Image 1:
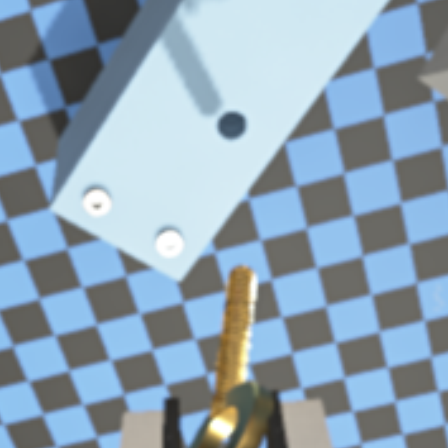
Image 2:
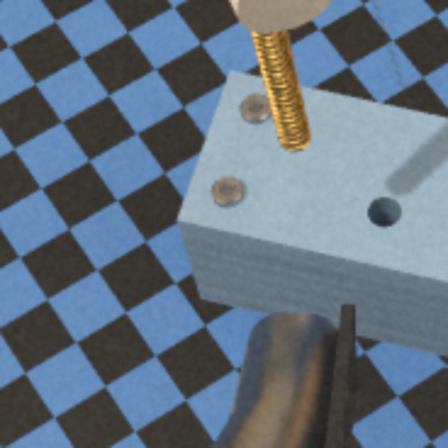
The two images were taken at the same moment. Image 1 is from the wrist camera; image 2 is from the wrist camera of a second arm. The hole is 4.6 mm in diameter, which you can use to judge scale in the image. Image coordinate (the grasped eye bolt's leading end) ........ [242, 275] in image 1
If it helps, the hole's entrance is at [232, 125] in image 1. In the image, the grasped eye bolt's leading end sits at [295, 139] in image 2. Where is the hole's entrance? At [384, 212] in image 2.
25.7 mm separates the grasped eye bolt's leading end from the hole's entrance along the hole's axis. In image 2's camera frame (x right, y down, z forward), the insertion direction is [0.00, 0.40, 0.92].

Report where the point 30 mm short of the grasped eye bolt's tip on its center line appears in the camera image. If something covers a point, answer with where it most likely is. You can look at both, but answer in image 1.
[226, 408]
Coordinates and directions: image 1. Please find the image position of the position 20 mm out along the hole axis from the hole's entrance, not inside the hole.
[238, 187]
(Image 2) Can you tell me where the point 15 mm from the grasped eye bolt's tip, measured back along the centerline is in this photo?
[276, 59]
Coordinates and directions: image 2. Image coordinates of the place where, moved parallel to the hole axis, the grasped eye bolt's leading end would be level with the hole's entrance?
[309, 238]
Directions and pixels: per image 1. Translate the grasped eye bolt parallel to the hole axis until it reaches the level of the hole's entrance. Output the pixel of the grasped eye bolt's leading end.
[234, 191]
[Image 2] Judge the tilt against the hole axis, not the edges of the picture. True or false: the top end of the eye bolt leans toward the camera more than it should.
False
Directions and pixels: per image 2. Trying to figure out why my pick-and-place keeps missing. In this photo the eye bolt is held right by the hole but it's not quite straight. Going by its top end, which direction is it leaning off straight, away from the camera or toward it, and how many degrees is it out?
Away from the camera, 6°
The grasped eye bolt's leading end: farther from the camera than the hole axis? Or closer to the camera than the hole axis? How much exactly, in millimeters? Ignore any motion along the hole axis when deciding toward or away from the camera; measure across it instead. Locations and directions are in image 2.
closer, 3.0 mm
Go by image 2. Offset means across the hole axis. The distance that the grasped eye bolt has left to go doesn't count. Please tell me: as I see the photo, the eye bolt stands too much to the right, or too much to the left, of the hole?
Too much to the left
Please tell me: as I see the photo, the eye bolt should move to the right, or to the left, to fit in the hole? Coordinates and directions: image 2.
To the right
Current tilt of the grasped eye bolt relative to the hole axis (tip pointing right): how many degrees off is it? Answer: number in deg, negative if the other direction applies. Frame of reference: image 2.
4
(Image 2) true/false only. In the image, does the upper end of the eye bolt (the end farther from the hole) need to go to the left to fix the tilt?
false
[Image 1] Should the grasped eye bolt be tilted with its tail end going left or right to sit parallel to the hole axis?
right
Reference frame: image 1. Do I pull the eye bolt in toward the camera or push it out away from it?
Pull it in toward the camera, 10.8 mm.
